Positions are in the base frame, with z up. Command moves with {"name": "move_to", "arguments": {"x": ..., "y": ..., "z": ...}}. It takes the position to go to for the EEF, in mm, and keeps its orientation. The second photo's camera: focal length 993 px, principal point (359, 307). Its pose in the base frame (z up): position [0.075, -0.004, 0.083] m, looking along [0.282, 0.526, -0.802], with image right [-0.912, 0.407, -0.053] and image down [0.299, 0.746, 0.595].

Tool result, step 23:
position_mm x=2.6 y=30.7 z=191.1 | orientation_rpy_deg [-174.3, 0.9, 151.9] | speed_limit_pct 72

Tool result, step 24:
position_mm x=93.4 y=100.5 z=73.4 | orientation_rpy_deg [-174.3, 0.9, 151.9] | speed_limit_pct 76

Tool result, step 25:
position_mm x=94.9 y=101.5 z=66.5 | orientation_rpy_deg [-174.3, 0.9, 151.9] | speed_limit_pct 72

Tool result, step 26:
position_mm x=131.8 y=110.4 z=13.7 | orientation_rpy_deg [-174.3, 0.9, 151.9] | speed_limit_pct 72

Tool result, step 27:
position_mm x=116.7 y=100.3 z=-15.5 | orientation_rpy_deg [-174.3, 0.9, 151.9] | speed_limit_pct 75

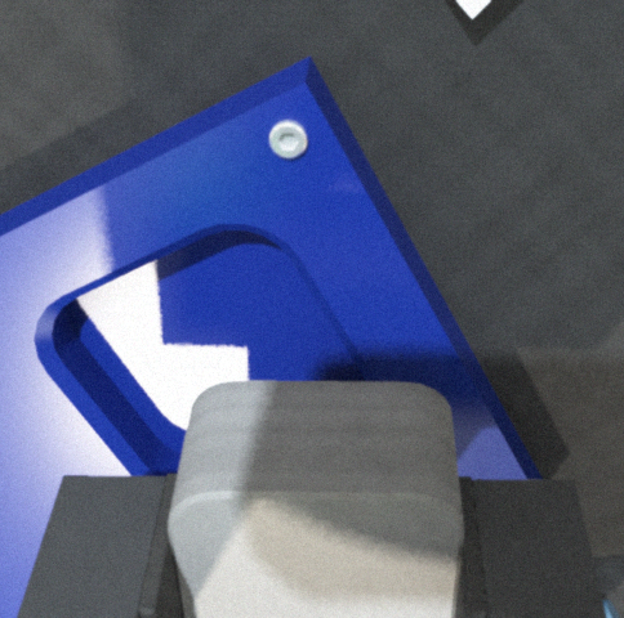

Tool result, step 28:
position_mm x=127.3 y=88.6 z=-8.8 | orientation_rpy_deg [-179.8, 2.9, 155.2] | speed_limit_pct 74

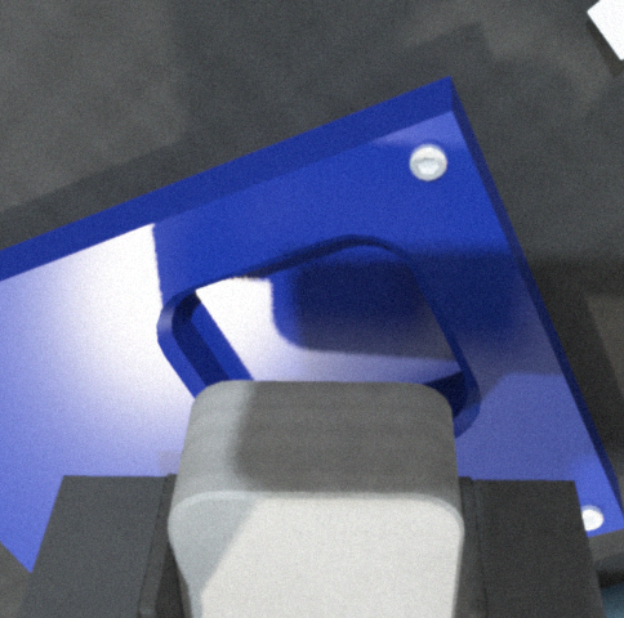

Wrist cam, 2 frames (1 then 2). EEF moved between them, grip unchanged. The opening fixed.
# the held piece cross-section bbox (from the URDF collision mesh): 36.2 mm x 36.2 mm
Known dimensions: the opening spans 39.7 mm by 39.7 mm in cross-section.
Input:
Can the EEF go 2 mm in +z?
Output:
{"name": "move_to", "arguments": {"x": 127.3, "y": 88.6, "z": -6.8}}
